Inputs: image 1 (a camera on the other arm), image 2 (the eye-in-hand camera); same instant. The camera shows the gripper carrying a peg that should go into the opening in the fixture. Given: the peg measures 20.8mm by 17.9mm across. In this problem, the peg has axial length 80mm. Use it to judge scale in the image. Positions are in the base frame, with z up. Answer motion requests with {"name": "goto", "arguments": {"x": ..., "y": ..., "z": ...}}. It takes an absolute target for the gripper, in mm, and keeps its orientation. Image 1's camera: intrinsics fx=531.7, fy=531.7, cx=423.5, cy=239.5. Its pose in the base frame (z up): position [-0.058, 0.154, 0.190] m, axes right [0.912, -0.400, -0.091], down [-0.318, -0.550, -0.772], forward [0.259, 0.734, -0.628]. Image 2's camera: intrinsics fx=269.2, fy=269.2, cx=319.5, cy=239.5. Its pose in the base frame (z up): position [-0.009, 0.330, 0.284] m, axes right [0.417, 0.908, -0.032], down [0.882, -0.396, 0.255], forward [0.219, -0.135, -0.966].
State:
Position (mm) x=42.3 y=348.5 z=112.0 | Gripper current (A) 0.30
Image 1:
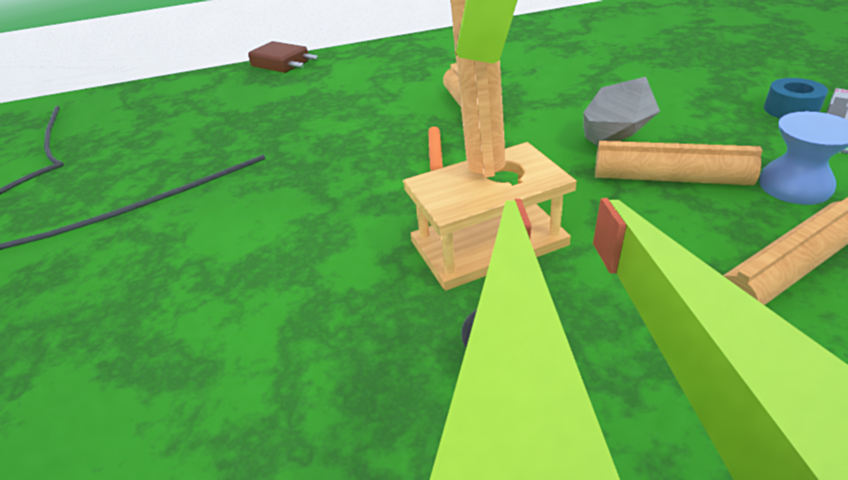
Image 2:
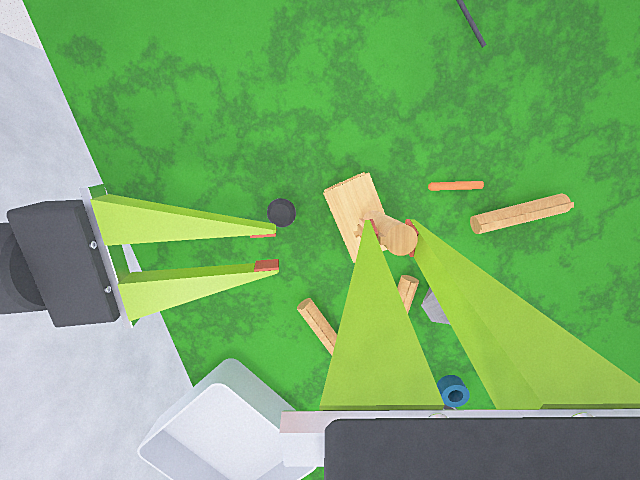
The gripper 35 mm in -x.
{"name": "goto", "arguments": {"x": 7.3, "y": 348.5, "z": 112.0}}
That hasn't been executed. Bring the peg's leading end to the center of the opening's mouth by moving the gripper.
{"name": "goto", "arguments": {"x": 48.0, "y": 341.8, "z": 109.6}}
